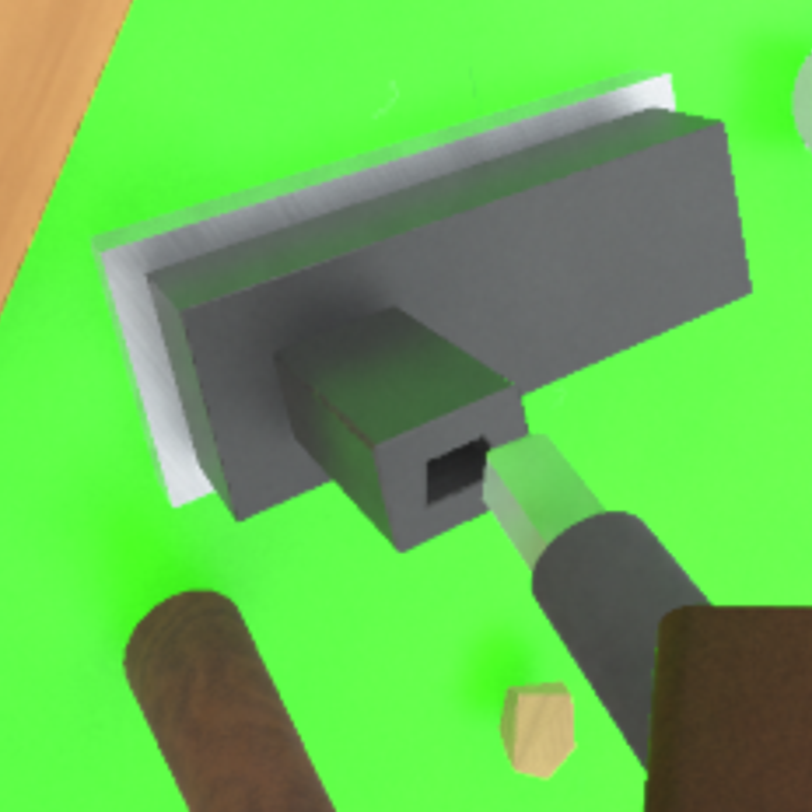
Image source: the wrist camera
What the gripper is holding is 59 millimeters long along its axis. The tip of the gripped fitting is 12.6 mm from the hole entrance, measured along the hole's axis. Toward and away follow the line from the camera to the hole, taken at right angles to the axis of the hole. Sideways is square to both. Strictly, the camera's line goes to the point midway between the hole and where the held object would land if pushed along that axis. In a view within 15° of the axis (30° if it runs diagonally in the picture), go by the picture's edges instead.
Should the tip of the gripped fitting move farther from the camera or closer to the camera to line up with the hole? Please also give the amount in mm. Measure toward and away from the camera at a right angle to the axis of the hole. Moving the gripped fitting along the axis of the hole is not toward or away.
farther, 4.0 mm
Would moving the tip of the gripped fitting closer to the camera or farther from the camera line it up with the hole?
farther
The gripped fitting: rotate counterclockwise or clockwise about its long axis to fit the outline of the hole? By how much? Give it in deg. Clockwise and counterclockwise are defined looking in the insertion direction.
0°
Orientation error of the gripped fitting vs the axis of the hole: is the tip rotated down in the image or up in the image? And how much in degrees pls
up, 10°
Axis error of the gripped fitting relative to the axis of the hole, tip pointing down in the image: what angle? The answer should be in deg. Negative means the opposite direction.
-10
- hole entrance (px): (461, 469)
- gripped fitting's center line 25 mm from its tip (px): (630, 614)
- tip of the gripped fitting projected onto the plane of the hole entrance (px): (462, 416)
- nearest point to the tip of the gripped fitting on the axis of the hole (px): (512, 513)
